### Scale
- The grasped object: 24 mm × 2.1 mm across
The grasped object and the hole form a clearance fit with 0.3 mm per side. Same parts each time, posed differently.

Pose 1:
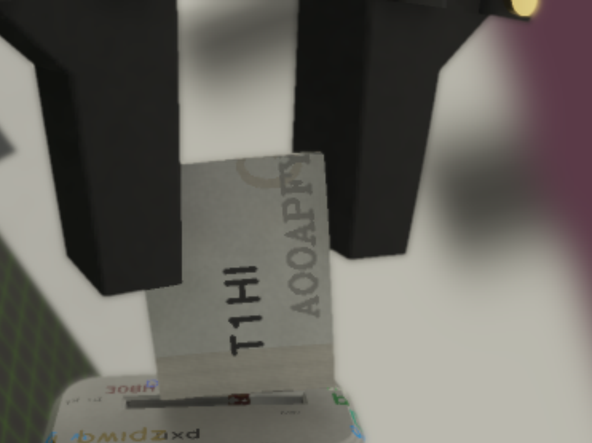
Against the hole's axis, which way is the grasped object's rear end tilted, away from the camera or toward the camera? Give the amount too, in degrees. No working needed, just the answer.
away, 4.7 degrees
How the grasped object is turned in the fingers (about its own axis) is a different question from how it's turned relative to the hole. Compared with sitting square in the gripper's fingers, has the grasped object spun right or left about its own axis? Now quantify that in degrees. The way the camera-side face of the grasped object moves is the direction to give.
left, 25.6 degrees
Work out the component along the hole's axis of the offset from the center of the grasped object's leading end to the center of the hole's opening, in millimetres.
1 mm

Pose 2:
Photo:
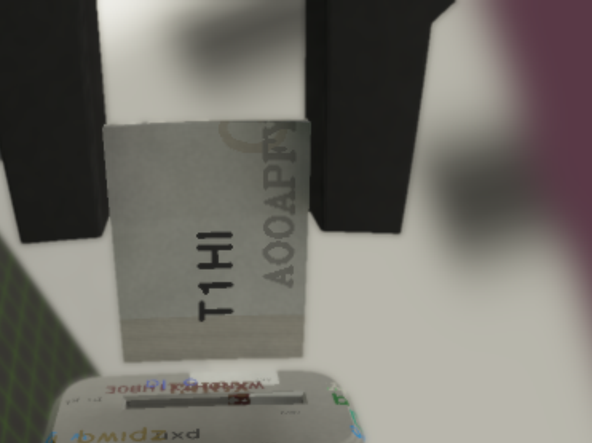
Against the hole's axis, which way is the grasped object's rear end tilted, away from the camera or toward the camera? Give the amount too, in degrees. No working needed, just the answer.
0.0 degrees
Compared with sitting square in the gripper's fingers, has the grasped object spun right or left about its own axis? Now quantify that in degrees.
0.0 degrees
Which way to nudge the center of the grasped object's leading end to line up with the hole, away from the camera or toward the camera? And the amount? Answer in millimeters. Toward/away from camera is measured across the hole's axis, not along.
0 mm
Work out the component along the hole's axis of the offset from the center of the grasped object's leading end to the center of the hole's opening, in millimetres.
6 mm

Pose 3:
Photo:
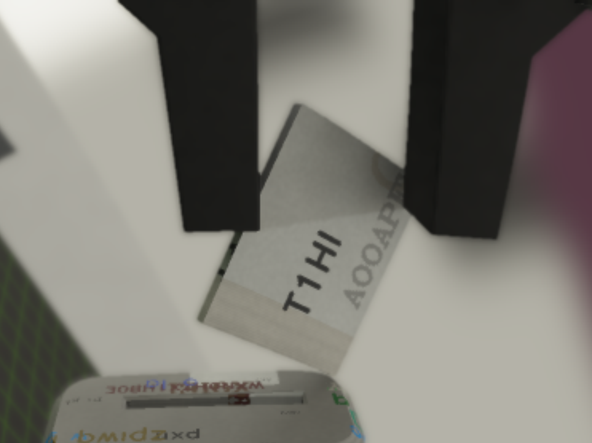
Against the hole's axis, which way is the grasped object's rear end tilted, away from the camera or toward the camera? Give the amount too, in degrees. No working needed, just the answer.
away, 20.7 degrees
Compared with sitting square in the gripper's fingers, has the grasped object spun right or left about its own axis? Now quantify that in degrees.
right, 28.1 degrees
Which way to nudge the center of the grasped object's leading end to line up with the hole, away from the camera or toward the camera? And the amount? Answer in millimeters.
toward, 3 mm
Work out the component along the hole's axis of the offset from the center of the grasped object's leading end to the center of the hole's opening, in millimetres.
6 mm

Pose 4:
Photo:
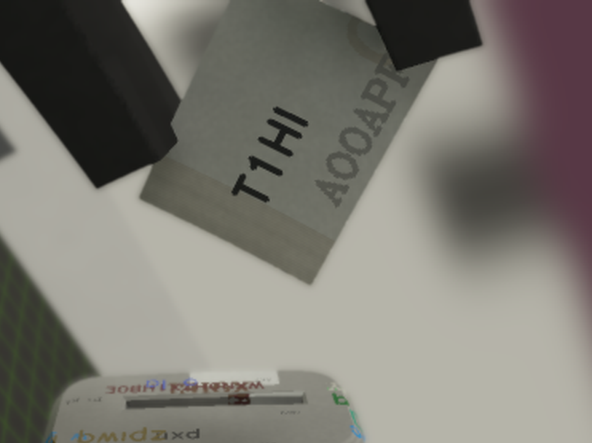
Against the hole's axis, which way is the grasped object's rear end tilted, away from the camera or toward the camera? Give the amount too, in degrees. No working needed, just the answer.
away, 1.7 degrees
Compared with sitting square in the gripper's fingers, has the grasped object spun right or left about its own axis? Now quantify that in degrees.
right, 10.0 degrees
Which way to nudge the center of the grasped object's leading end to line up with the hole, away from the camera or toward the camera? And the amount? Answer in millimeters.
away, 1 mm
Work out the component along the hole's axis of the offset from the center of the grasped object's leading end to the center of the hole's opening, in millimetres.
23 mm

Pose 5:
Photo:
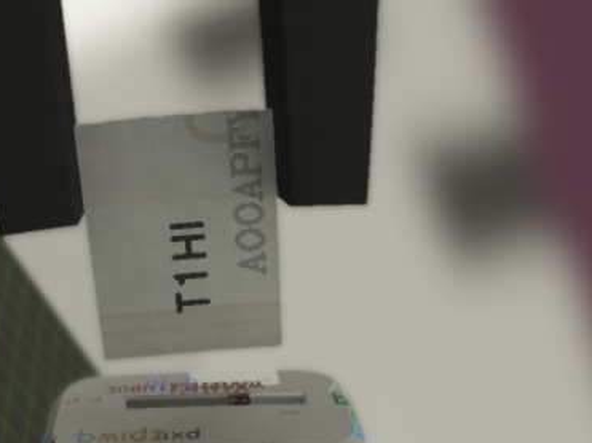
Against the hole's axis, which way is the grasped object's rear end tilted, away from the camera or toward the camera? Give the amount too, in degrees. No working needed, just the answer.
away, 5.7 degrees
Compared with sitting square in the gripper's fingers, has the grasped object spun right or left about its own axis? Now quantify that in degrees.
left, 1.4 degrees
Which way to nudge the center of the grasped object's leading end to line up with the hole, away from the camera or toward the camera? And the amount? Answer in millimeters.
toward, 1 mm
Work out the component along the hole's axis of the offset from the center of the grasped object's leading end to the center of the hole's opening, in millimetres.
7 mm

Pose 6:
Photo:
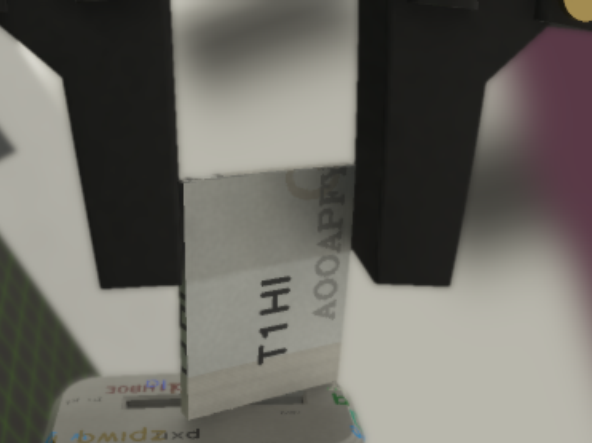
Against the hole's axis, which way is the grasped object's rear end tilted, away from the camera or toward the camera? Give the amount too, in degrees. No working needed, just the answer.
toward, 1.6 degrees
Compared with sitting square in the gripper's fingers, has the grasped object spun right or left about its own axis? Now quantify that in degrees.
right, 26.3 degrees
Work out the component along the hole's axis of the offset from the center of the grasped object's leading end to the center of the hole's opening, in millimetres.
0 mm

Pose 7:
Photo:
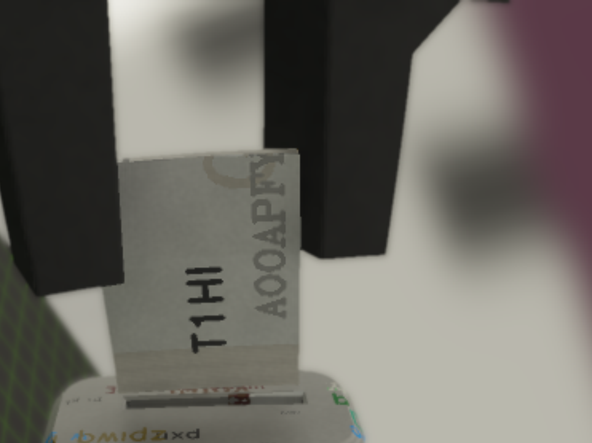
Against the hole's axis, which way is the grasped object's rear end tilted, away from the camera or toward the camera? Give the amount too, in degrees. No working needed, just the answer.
toward, 6.1 degrees
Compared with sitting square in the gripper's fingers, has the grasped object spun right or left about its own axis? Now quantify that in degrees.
left, 21.6 degrees
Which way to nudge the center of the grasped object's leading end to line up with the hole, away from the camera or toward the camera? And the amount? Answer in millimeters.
away, 2 mm
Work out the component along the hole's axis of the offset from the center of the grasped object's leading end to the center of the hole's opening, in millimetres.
3 mm

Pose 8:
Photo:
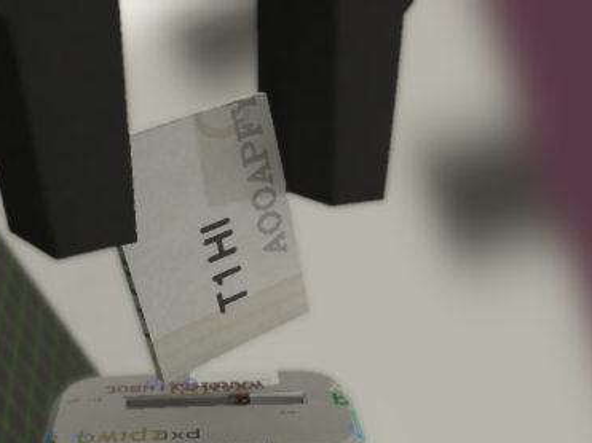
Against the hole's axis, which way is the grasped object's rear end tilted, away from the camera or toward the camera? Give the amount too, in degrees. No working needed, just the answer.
toward, 2.5 degrees
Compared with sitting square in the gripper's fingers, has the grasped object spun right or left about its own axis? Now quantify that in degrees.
left, 0.4 degrees
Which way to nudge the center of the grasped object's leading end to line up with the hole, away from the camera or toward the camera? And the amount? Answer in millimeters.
toward, 2 mm
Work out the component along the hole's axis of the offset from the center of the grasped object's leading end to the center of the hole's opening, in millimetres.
7 mm
